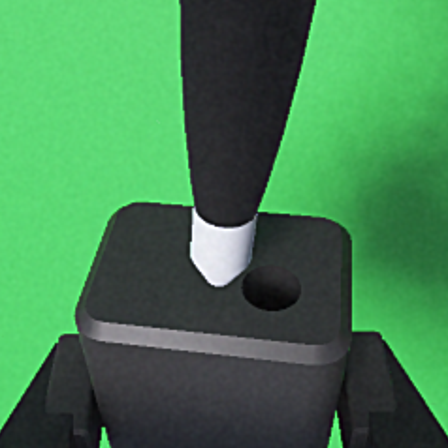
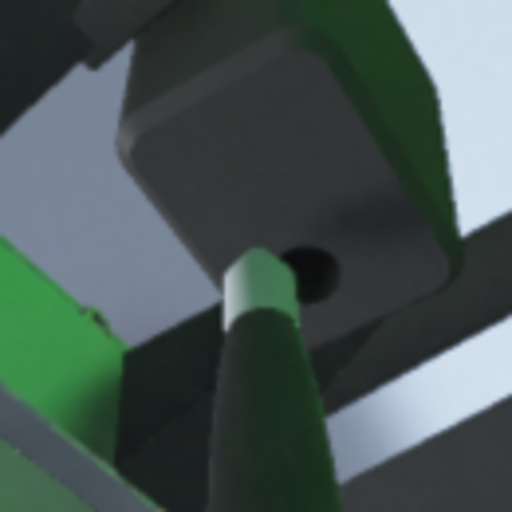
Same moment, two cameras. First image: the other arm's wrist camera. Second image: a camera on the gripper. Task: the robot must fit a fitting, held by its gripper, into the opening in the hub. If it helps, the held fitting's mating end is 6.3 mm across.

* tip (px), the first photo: (218, 276)
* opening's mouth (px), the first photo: (271, 287)
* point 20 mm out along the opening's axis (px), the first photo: (280, 144)
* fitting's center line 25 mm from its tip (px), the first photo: (239, 71)
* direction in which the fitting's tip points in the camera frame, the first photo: [-0.06, 0.72, 0.69]
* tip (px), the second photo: (257, 259)
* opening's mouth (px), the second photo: (306, 275)
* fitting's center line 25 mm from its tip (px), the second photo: (271, 460)
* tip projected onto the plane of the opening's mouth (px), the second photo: (258, 240)
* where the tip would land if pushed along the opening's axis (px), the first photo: (219, 294)
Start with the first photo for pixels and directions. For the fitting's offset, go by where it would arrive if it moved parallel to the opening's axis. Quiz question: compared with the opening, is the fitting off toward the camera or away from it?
Toward it
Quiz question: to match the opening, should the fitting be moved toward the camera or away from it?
Away from it
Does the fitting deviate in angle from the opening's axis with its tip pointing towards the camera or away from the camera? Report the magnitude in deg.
towards, 1 degree
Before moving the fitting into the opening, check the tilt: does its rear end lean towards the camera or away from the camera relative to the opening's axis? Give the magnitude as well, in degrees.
away, 1 degree
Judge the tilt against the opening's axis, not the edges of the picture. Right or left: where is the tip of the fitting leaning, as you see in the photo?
left
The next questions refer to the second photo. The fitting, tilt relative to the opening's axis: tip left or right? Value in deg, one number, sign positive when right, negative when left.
-4
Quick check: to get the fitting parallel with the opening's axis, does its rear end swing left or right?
left
